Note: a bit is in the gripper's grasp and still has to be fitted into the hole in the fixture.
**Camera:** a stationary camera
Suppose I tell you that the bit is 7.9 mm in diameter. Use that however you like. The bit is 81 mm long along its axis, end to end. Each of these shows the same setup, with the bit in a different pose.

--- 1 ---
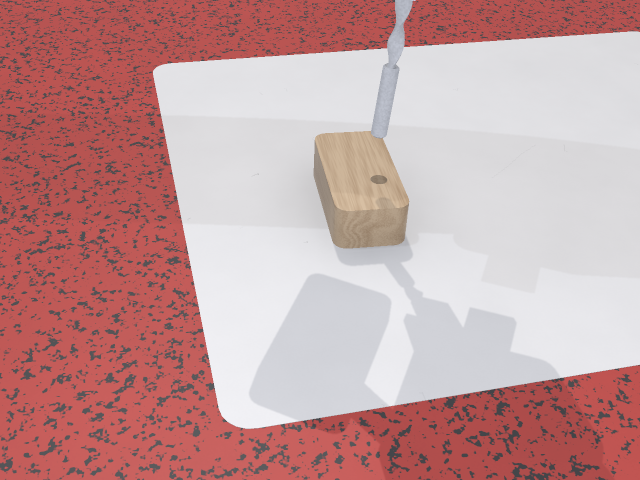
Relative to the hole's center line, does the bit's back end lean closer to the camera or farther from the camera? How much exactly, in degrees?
2° farther
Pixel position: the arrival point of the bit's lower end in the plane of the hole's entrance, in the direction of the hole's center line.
(374, 183)

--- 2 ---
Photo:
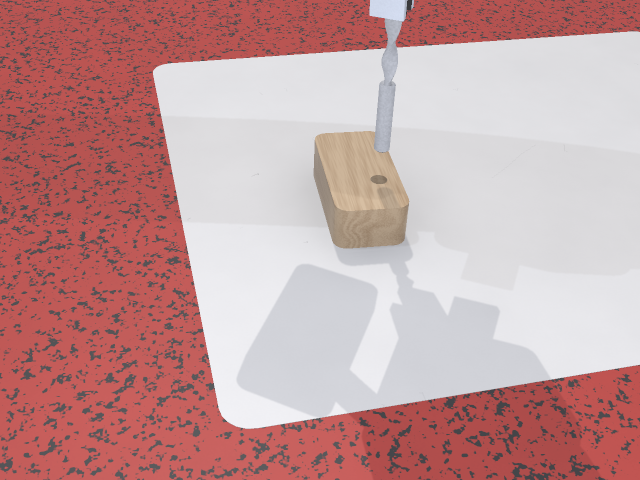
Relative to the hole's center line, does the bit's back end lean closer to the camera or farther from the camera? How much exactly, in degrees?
0°
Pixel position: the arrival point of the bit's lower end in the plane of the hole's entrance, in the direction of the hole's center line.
(378, 179)

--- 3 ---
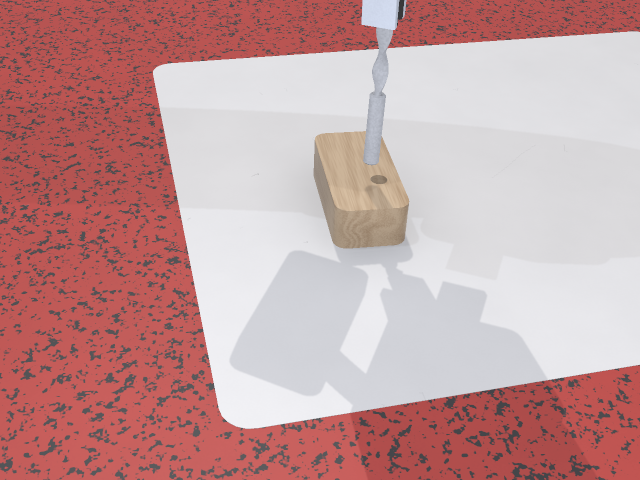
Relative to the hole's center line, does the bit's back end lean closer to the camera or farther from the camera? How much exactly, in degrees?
6° farther
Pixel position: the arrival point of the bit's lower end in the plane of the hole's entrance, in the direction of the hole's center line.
(369, 181)

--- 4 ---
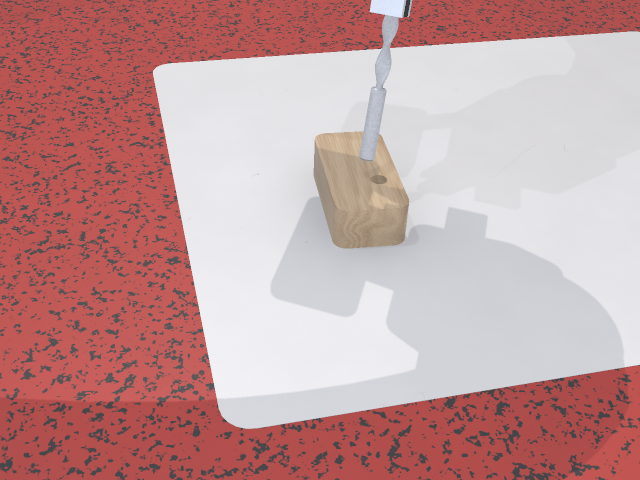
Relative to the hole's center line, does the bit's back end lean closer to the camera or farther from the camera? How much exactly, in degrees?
19° farther
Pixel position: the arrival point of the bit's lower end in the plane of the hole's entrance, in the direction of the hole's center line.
(365, 175)

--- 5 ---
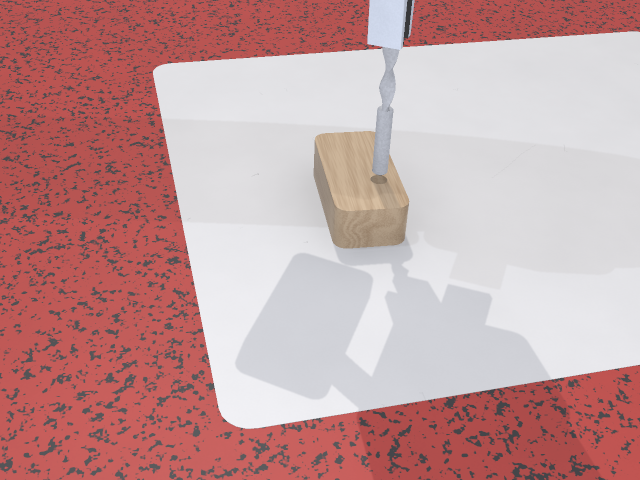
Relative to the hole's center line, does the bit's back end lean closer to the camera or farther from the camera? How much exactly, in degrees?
0°
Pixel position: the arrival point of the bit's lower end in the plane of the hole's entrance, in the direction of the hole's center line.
(379, 179)

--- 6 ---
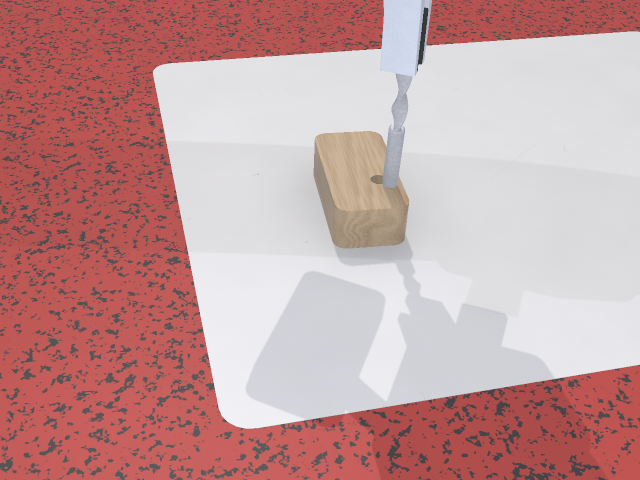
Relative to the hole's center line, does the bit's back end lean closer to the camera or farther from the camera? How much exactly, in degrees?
9° closer
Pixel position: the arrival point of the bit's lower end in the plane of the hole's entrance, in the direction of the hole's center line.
(389, 185)

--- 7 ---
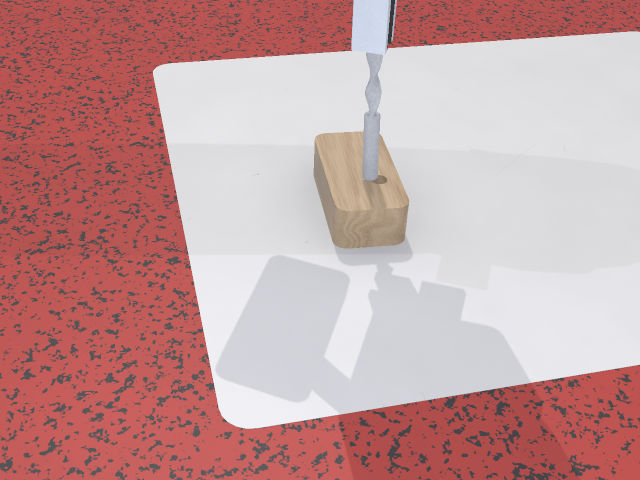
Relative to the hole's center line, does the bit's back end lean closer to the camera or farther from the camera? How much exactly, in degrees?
1° farther
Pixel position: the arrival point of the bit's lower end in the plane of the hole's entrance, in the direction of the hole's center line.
(369, 180)

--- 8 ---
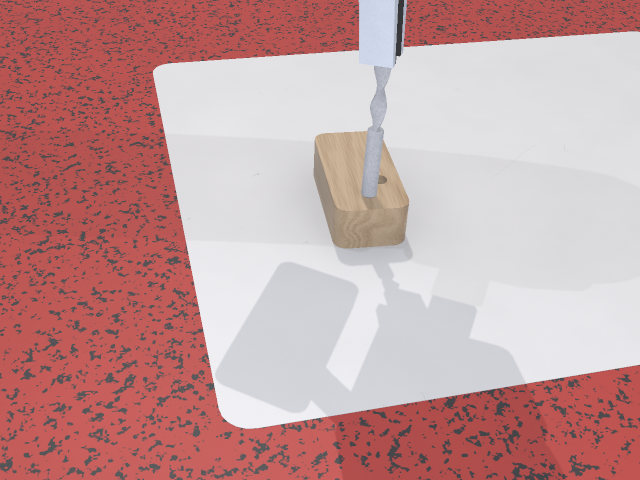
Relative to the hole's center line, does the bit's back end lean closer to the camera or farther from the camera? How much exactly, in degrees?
3° farther
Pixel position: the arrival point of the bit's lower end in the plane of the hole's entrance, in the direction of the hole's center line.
(368, 195)
